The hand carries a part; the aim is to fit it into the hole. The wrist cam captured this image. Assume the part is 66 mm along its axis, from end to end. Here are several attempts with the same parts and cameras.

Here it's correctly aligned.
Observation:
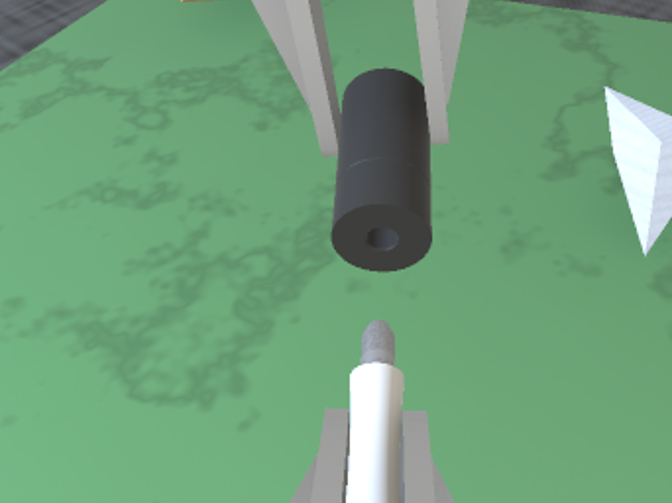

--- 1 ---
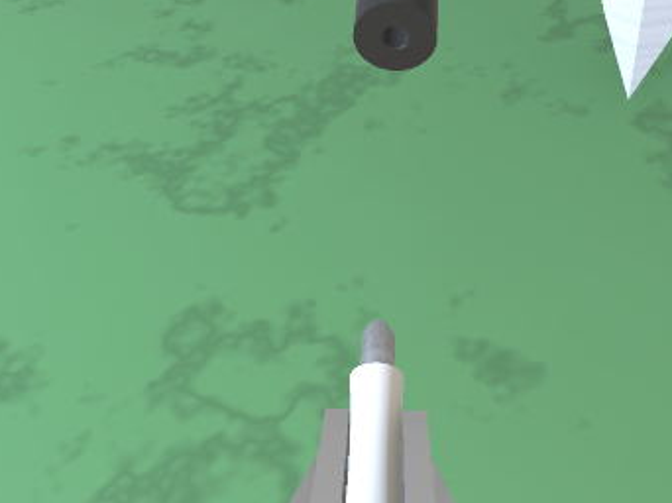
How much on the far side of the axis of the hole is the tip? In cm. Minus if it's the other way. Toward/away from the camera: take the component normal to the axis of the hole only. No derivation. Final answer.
0.20
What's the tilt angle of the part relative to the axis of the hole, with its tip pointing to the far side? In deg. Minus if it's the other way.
2.7
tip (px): (378, 325)
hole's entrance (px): (395, 37)
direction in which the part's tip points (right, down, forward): [0.02, -0.75, 0.66]
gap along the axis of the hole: 6.77 cm

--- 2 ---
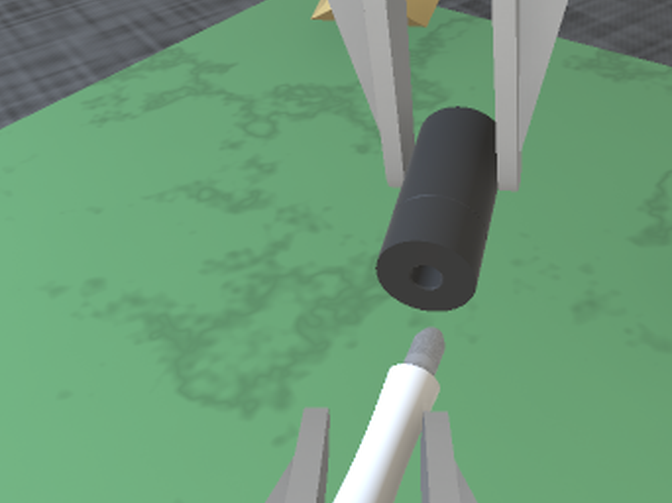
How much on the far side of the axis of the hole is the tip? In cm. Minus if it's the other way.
-0.13
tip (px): (433, 333)
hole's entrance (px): (425, 277)
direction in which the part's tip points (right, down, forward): [0.33, -0.68, 0.66]
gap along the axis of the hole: 1.17 cm

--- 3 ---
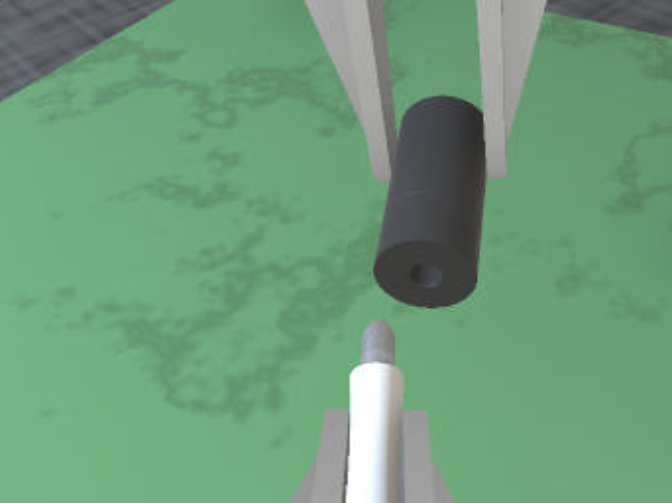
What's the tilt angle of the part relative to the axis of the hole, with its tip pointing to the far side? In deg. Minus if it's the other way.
0.9
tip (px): (378, 325)
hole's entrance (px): (425, 275)
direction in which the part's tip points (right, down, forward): [0.02, -0.75, 0.66]
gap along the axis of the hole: 1.09 cm

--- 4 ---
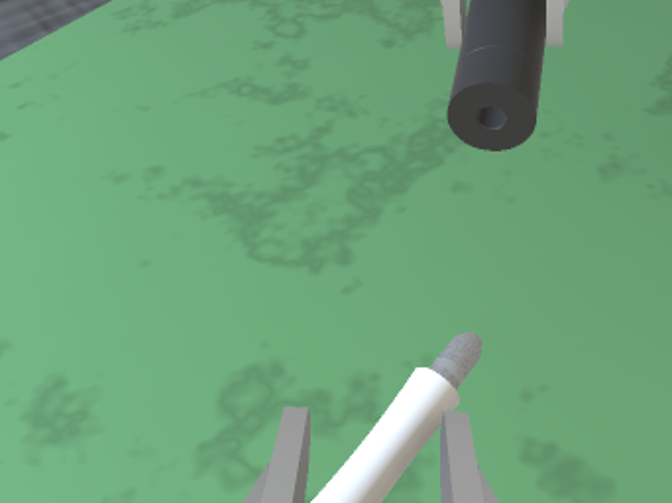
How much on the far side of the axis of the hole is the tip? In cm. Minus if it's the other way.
-0.24
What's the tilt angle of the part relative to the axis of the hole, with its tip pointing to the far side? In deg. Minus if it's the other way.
-6.2
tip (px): (474, 338)
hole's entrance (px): (491, 118)
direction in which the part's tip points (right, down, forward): [0.59, -0.67, 0.45]
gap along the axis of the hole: 5.17 cm

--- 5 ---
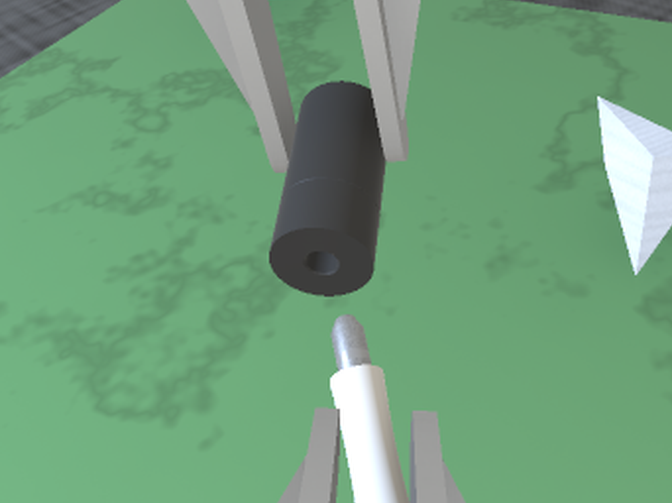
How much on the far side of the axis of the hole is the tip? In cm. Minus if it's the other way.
-0.08
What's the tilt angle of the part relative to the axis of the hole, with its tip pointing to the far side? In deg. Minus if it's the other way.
-7.0
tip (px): (344, 319)
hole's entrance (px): (321, 263)
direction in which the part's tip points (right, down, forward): [-0.20, -0.83, 0.52]
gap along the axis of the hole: 1.08 cm

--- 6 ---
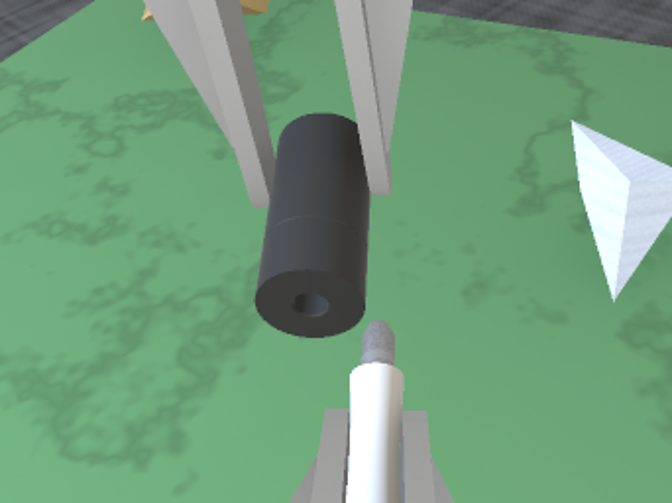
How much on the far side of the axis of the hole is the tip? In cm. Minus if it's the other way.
0.20
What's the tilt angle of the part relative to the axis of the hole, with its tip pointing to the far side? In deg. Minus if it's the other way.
0.0
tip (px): (378, 325)
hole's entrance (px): (310, 305)
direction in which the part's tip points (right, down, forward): [0.02, -0.75, 0.66]
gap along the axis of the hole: 0.15 cm

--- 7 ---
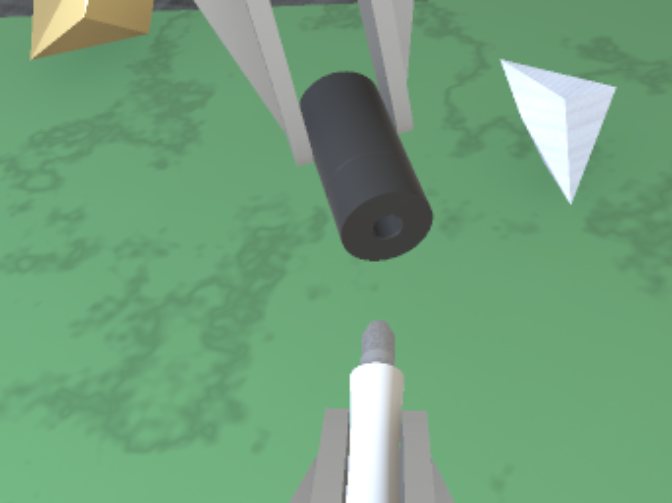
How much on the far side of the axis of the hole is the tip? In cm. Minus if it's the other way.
-0.60
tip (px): (378, 325)
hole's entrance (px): (387, 227)
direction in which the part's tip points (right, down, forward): [0.02, -0.75, 0.66]
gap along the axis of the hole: 2.37 cm
